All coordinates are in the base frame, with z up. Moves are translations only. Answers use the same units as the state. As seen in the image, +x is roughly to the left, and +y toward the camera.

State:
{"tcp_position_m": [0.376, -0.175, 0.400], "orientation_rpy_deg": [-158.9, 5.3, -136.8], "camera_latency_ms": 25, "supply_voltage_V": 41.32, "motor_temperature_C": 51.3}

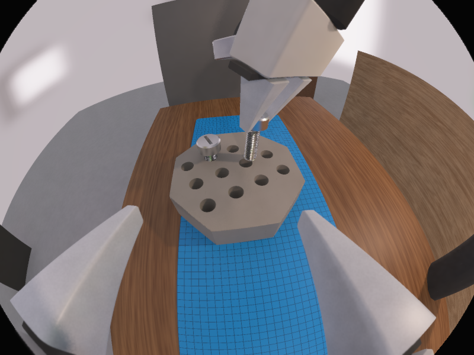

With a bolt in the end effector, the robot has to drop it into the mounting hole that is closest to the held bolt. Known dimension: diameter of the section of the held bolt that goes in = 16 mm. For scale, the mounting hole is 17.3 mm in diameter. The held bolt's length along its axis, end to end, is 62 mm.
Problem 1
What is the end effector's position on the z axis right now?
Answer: 0.400 m
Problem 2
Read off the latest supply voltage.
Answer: 41.32 V
